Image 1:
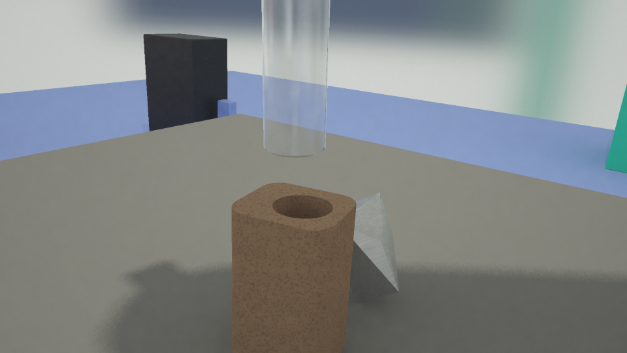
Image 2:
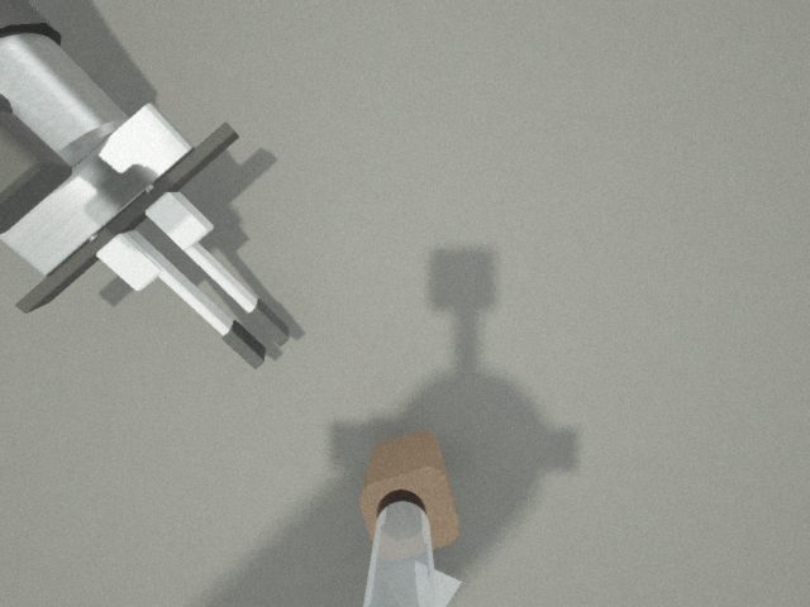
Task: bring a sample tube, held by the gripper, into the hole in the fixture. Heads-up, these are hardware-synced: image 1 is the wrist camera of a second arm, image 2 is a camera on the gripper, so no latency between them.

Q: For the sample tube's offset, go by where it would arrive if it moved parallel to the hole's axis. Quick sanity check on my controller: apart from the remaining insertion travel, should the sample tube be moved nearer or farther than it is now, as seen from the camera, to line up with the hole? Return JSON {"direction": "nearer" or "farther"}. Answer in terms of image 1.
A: {"direction": "farther"}
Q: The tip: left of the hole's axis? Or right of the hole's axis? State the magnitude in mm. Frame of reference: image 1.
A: left, 3.8 mm
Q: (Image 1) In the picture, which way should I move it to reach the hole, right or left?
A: right
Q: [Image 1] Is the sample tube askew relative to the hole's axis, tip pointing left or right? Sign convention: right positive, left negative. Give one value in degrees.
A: 2
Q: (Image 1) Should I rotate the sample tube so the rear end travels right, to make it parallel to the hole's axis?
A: yes
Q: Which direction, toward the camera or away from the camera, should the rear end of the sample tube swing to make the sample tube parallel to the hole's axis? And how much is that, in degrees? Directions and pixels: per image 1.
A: away, 1°
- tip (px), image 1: (294, 149)
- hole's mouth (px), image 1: (302, 206)
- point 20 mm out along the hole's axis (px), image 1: (305, 154)
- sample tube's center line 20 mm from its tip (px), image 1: (295, 92)
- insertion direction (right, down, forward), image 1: [-0.05, 0.94, 0.33]
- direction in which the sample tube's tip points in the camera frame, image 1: [-0.02, 0.94, 0.35]
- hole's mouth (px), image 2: (401, 514)
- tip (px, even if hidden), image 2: (402, 527)
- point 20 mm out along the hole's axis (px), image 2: (400, 535)
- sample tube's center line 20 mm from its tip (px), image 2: (402, 551)
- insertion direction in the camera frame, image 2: [0.01, 0.01, 1.00]
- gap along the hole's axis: 22.6 mm
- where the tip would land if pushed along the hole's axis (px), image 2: (403, 504)
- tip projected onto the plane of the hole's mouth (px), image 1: (292, 208)
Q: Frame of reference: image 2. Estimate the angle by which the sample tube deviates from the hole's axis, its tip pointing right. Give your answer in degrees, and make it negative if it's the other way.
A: 0
